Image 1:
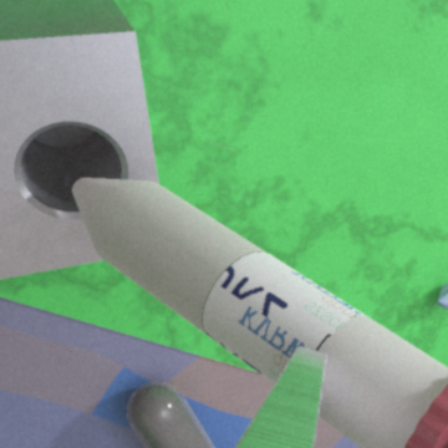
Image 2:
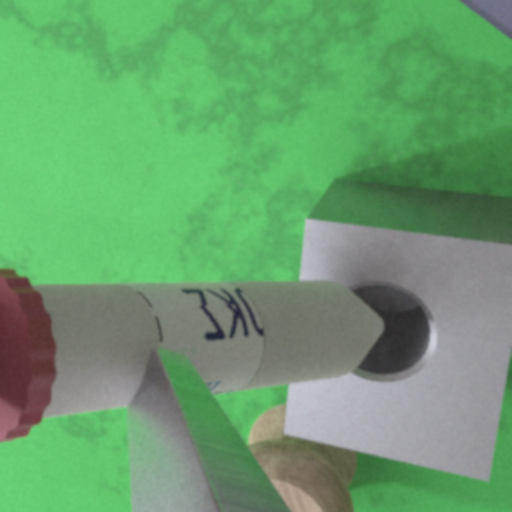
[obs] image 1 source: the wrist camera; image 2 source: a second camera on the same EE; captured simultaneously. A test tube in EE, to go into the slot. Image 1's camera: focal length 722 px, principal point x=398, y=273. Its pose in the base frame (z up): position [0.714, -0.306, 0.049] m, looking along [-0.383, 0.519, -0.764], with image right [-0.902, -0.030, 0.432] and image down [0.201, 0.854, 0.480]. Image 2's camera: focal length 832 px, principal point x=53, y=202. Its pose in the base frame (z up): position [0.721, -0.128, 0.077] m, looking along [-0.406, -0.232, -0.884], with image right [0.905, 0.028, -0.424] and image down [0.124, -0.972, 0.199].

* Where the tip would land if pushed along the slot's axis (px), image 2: x=374, y=320
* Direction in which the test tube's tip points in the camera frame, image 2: [0.79, 0.05, 0.62]
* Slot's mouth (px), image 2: x=378, y=332
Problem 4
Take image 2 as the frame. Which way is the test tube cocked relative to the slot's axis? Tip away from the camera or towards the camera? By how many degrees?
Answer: Away, 8°
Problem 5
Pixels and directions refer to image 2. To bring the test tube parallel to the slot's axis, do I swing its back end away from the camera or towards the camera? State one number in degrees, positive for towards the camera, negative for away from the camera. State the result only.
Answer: -8
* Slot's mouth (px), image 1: x=73, y=172
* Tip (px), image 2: x=373, y=325
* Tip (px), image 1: x=82, y=188
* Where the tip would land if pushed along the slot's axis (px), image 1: x=80, y=182
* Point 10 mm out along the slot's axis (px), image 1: x=76, y=185
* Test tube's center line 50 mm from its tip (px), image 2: x=263, y=333
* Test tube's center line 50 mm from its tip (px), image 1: x=198, y=266
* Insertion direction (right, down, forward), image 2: [0.42, -0.20, 0.88]
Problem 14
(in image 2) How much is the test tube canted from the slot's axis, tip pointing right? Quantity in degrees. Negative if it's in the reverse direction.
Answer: 29
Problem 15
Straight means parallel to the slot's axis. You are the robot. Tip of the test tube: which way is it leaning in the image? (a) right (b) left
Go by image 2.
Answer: a
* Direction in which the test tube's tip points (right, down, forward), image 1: [-0.79, -0.47, 0.40]
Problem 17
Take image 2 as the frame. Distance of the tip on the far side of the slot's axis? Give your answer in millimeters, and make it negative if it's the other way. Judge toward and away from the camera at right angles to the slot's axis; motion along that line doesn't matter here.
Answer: -3.3
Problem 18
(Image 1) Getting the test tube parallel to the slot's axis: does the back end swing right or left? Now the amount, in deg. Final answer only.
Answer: Left, 28°
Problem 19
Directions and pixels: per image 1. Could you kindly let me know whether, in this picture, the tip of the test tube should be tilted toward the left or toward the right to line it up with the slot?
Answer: The tip should be tilted toward the right.
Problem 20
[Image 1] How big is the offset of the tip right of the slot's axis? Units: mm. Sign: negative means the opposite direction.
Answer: 1.4
